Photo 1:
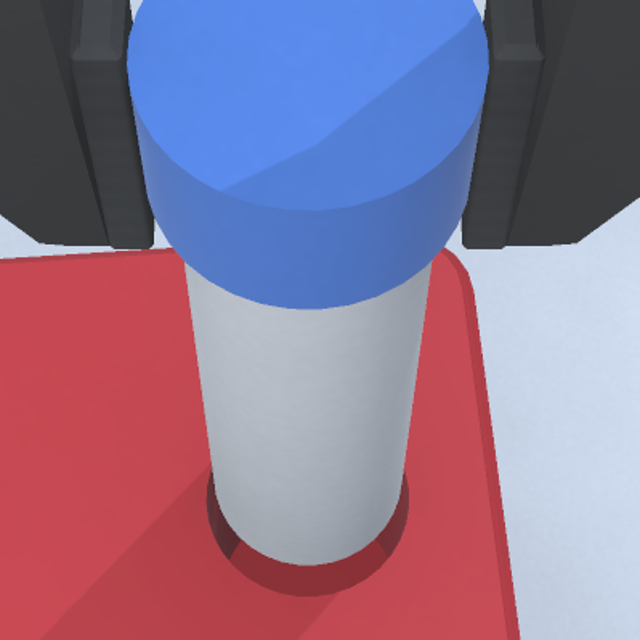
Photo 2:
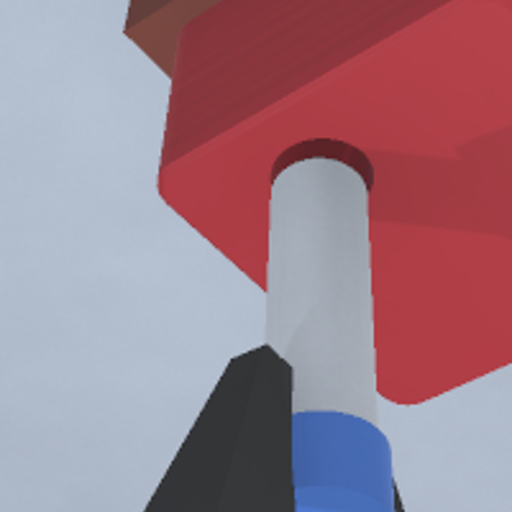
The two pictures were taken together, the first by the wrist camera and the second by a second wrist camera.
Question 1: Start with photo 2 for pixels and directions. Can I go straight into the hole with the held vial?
Yes. It's lined up and straight, so push it straight in.
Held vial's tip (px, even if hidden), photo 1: (307, 478)
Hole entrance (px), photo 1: (307, 496)
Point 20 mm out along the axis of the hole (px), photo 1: (306, 383)
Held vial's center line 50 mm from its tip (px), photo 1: (307, 81)
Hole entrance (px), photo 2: (322, 177)
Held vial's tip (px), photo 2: (318, 189)
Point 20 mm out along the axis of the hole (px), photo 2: (323, 284)
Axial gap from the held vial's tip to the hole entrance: 2.2 mm
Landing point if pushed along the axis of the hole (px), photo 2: (318, 179)
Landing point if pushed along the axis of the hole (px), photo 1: (308, 489)
